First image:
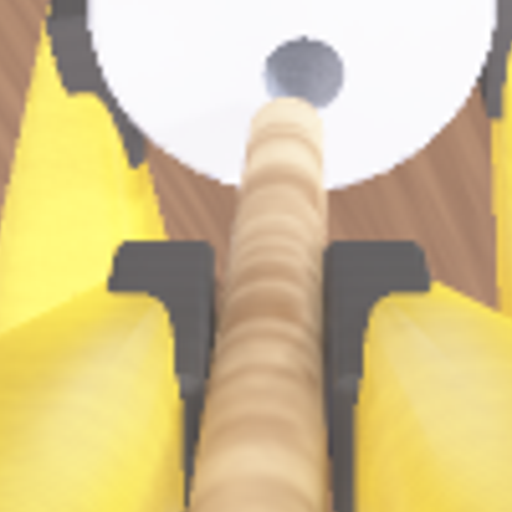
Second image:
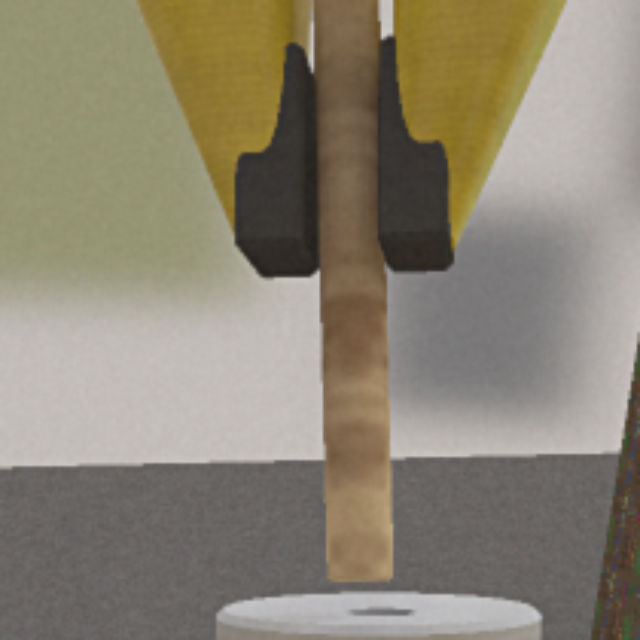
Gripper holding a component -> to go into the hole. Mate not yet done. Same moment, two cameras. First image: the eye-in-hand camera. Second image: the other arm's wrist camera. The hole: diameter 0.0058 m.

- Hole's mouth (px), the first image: (303, 75)
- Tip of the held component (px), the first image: (286, 131)
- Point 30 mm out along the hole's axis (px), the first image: (317, 298)
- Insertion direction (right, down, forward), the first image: [-0.01, -0.36, 0.93]
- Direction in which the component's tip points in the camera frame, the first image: [0.03, -0.27, 0.96]
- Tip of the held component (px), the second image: (360, 581)
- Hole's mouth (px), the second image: (380, 612)
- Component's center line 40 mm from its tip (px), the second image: (347, 64)
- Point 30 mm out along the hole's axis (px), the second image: (381, 229)
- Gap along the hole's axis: 2.8 mm
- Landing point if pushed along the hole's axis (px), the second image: (360, 616)
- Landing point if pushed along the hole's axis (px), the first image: (286, 115)
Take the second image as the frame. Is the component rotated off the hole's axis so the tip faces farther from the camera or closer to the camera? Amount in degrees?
Closer, 6°
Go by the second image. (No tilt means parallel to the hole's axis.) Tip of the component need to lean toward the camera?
No
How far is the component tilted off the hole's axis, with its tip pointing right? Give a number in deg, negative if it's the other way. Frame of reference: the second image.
+1
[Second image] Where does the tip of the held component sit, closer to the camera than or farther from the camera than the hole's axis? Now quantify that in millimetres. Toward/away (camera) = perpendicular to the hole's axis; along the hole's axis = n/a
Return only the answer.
Closer, 2.8 mm
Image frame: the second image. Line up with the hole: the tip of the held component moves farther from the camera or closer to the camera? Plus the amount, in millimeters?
Farther, 2.8 mm
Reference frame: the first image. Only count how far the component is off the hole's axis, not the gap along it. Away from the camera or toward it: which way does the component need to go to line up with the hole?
toward
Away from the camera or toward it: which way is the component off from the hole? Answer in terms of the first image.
away
